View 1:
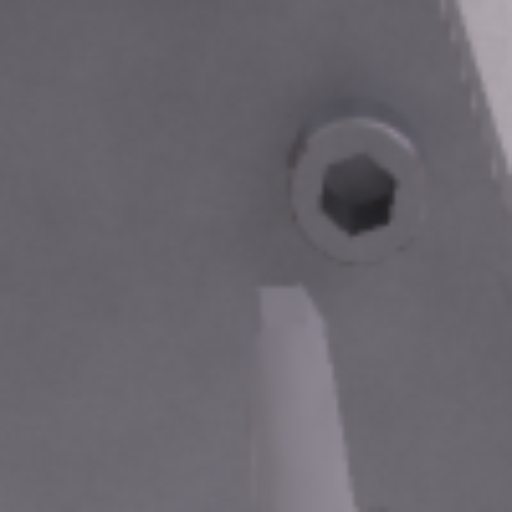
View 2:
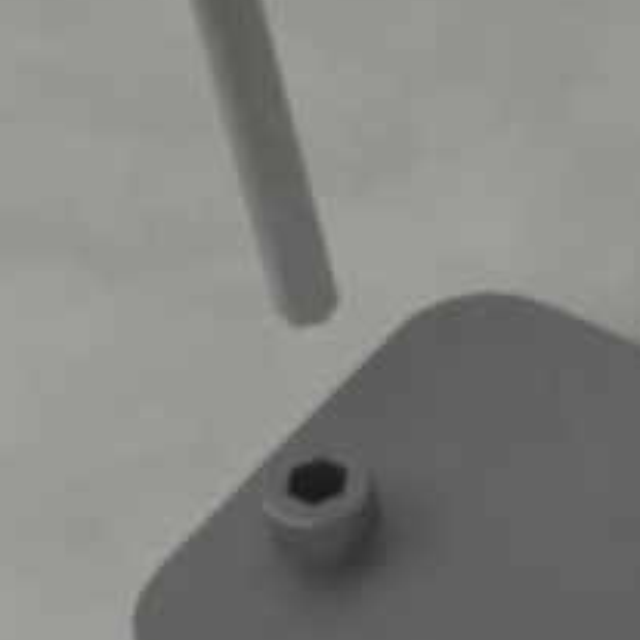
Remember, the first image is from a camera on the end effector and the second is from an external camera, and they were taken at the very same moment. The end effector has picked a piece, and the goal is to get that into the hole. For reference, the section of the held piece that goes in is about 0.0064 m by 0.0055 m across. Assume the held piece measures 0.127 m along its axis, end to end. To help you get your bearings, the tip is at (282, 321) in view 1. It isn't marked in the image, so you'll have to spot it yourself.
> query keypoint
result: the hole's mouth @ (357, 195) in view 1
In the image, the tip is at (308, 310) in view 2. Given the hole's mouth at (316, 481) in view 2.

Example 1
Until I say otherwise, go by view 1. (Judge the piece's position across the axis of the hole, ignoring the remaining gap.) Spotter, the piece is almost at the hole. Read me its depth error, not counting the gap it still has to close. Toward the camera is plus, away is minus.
-0.8 mm
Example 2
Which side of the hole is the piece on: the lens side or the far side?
the far side
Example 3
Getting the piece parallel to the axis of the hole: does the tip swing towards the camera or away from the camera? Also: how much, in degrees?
Towards, 1°
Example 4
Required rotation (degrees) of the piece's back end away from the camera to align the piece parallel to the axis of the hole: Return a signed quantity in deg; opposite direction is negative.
1
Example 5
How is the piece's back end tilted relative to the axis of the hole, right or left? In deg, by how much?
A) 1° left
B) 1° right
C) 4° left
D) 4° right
D
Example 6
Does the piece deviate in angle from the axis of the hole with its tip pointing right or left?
Left
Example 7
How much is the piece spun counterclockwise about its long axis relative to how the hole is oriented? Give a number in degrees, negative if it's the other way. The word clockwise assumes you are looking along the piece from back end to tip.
-18
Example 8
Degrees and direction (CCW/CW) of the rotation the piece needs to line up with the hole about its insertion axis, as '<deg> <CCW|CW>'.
18 CCW
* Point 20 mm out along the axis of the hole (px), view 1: (356, 275)
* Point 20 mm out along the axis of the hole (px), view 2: (289, 347)
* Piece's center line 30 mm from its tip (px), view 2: (245, 73)
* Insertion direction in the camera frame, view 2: [0.05, 0.72, 0.69]
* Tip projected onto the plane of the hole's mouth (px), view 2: (348, 510)
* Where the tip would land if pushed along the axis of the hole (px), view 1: (291, 199)
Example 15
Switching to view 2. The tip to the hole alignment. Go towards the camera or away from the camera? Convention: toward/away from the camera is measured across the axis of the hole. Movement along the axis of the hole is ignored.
Away
